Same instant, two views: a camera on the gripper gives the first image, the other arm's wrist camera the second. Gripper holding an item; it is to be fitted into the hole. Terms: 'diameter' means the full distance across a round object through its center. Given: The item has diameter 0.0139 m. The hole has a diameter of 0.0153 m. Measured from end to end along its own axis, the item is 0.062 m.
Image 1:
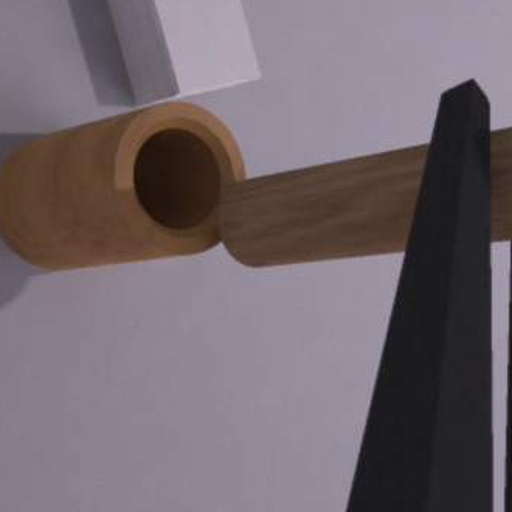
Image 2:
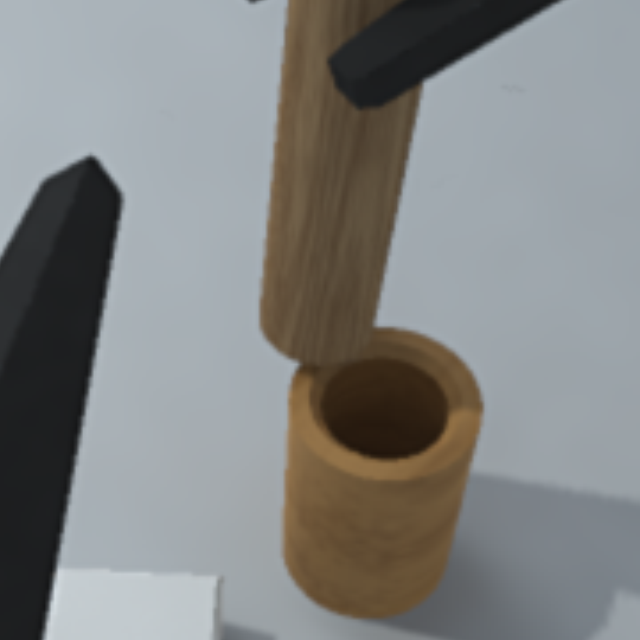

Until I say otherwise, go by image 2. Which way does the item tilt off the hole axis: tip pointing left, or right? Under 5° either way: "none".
none
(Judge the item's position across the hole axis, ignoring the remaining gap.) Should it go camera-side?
Yes.
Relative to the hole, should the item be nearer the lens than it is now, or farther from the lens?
Nearer
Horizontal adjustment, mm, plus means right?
9 mm
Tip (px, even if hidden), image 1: [248, 223]
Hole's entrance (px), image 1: [184, 177]
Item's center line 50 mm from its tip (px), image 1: [501, 185]
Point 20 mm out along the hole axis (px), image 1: [278, 159]
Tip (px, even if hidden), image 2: [314, 330]
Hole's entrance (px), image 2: [386, 400]
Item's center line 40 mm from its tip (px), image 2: [354, 63]
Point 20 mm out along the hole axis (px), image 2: [402, 282]
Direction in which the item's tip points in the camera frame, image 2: [-0.10, 0.56, 0.82]
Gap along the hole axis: 0 mm
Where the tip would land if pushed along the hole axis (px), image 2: [314, 333]
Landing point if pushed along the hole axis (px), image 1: [246, 224]
